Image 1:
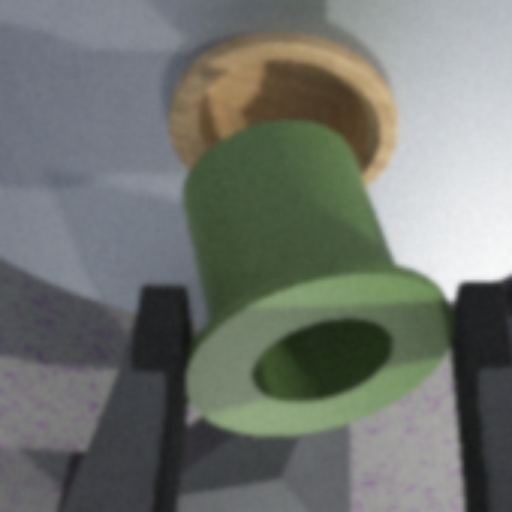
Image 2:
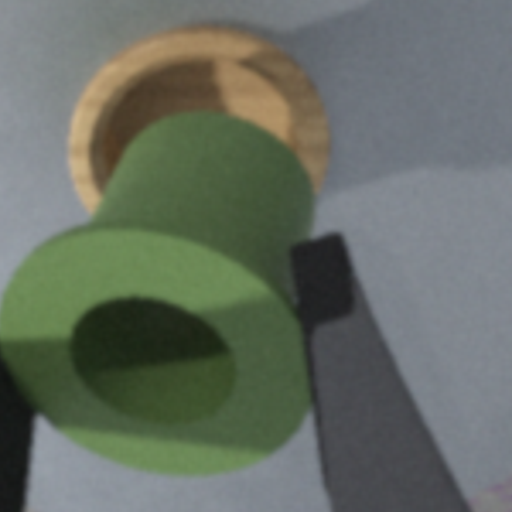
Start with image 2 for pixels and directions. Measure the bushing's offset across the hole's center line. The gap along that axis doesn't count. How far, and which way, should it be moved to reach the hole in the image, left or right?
1 mm left
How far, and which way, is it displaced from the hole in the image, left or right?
1 mm right
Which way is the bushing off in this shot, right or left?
It's off to the right.
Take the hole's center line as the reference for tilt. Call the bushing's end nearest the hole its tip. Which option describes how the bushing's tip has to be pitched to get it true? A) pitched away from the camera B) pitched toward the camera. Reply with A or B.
A
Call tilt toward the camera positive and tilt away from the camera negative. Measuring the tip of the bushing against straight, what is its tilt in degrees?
+2°
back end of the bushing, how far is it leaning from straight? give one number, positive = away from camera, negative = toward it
+2°
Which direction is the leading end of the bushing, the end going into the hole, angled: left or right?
right
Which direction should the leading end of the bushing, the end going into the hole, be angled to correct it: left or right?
left
